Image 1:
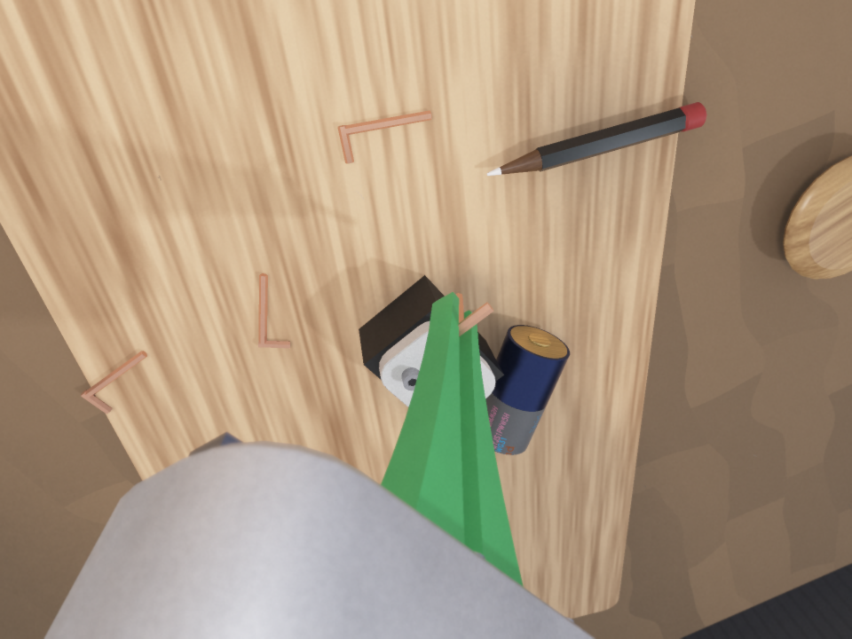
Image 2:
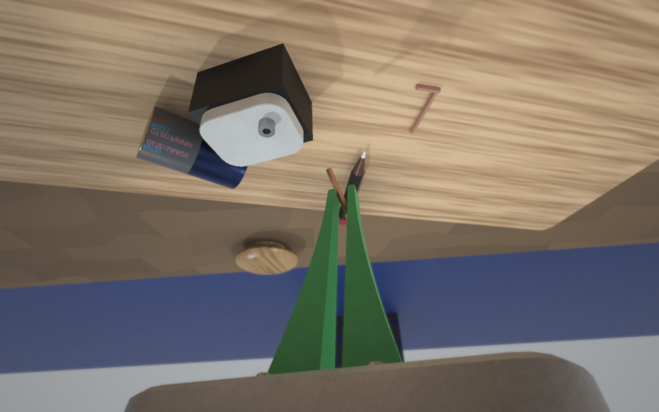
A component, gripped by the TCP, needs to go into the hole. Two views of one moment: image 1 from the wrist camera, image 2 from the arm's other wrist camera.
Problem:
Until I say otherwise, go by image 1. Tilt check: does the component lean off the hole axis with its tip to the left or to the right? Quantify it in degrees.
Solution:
9 deg right
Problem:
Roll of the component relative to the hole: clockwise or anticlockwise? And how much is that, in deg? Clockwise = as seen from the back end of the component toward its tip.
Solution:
Can't tell exactly from this view: probably between 21 deg clockwise and 9 deg anticlockwise. A closer look or another angle would help.
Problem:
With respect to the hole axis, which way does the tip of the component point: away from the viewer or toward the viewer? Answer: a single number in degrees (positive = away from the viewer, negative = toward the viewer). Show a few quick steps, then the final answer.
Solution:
Tip at (458, 297)
30 mm back along its center line: (459, 322)
If it were straight, that would be at (478, 335)
The difference has a component of 17.0 px toward the viewer
At about 2.39 px/mm, that's 17.0 / 2.39 = 7.1 mm
Its back end leans asin(7.1 / 30) = 14° that way, so its tip points away from the viewer
Final answer: 14
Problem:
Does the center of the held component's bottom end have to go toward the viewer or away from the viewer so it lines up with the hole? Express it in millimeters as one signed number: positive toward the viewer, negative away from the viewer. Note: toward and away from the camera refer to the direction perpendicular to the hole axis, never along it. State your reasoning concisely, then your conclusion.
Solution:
Image 1: tip at (458, 297), hole at (412, 382)
Image 2: tip at (328, 169), hole at (266, 131)
Let g be the gap along the axis, d the offset away from image 1's camera, and s the offset to the right in image 1
s ≈ 29.9 mm
In image 1 it looks -28.1 mm out along the axis: 0.61 g + 0.79 d - 0.08 s = -28.1
In image 2 it looks 36.4 mm across the axis (right is positive): -0.99 d + 0.13 s = 36.4
Solving: g = 0.4 mm, d = -32.8 mm
Final answer: -32.8
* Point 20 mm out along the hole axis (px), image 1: (420, 412)
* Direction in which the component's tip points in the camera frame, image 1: [0.04, -0.33, 0.94]
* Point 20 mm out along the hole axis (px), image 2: (264, 163)
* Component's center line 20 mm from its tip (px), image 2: (339, 194)
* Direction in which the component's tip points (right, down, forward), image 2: [-0.28, -0.72, 0.64]
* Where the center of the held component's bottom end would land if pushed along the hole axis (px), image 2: (328, 169)
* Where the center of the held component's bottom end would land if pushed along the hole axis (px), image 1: (458, 296)
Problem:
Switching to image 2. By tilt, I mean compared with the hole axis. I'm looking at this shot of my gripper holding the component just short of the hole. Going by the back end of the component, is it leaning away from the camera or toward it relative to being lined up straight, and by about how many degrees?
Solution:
Toward the camera, 9°
